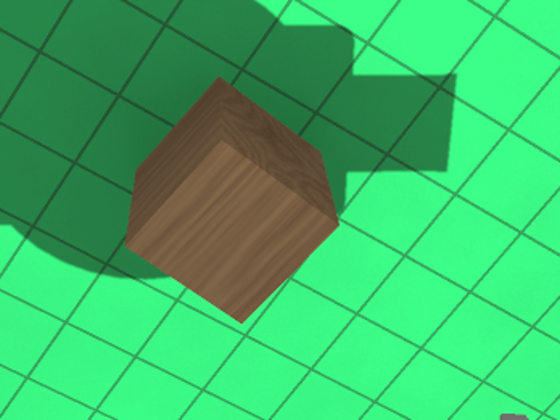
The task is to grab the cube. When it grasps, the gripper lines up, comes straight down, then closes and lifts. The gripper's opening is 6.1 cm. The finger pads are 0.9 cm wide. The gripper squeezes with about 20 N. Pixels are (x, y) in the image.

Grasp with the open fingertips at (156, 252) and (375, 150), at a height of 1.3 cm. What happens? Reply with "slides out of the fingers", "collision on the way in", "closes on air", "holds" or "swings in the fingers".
holds
